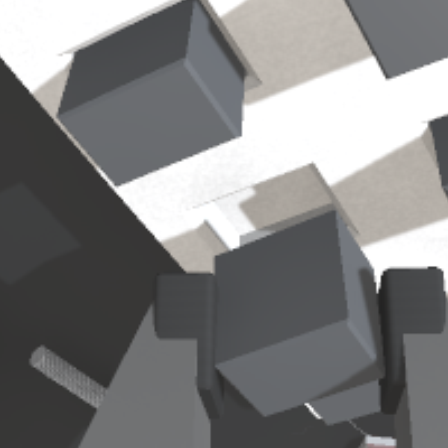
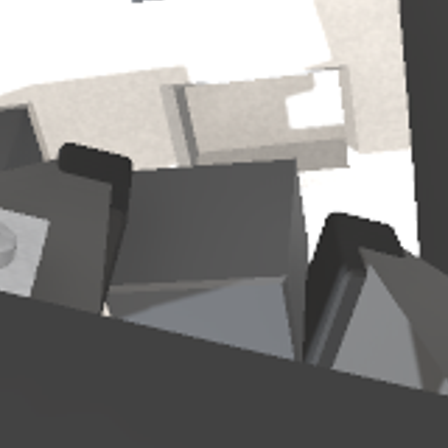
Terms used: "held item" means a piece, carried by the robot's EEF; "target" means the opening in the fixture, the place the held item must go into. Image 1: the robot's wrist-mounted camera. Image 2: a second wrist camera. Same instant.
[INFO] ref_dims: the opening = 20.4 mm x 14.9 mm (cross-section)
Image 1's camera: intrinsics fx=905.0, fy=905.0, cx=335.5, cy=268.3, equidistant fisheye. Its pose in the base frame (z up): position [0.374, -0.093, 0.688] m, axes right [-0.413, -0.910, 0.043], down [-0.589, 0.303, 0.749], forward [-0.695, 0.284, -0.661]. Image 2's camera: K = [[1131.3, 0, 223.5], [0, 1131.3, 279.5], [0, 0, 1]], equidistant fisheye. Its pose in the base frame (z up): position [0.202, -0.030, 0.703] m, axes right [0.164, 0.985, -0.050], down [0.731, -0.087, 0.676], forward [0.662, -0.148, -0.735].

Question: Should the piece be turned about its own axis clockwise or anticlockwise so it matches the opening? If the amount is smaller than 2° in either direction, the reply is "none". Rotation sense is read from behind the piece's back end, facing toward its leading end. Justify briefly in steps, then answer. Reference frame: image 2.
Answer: Across its leading end, its midline runs from (147, 213) to (298, 203)
Matched to the opening, that would run from (147, 213) to (298, 203)
So it's rolled about 0°
Answer: none
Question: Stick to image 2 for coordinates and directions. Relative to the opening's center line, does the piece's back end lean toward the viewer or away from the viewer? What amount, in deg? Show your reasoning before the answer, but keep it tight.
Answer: If it were straight, the piece would be seen about 39° from end-on
It's seen about 40° from end-on
Its back end leans 40 - 39 = 1° away from the viewer, so its leading end points toward the viewer
Answer: Away, 1°
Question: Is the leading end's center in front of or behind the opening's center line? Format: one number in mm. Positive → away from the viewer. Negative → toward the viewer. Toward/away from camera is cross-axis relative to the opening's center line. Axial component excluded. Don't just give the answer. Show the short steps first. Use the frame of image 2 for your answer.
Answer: Image 2: leading end at (222, 208), opening at (263, 134)
Image 1: leading end at (294, 259), opening at (271, 223)
Let g be the gap along the axis, d the offset away from image 2's camera, and s the offset to the right in image 2
s ≈ -4.4 mm
In image 2 it looks 9.0 mm out along the axis: 0.58 g + 0.82 d + 0.02 s = 9.0
In image 1 it looks 5.3 mm out along the axis: 0.72 g - 0.67 d + 0.19 s = 5.3
Solving: g = 11.4 mm, d = 3.0 mm
Answer: 3.0
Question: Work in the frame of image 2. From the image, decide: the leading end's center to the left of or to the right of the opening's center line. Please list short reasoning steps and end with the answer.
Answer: Leading end at (222, 208), opening at (263, 134)
Gap along the axis ≈ 11.4 mm
Pushed straight in, it lands at (227, 152)
Its miss has a component of 35.2 px to the left
Scale that way ≈ 7.92 px/mm
Offset = 35.2 / 7.92 = 4.4 mm
Answer: Left
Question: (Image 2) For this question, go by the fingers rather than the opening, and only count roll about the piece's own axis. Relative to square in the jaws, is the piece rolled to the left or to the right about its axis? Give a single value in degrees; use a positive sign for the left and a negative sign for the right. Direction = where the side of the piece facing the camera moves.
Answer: 25
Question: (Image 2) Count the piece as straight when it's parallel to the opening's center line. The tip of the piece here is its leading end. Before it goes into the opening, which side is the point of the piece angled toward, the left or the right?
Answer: It's angled toward the right.
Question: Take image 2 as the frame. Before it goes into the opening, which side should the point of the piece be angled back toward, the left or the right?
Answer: It should be angled back toward the left.
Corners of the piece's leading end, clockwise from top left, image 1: (218, 254), (333, 210), (368, 264), (260, 304)
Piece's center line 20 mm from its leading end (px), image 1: (303, 369)
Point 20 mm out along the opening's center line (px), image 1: (271, 322)
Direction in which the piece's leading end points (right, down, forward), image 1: [-0.09, -0.73, 0.67]
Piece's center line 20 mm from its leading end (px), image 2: (204, 327)
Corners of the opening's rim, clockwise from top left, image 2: (172, 94), (337, 76), (349, 174), (194, 189)
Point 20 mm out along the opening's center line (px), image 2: (259, 238)
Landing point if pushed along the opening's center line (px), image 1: (293, 205)
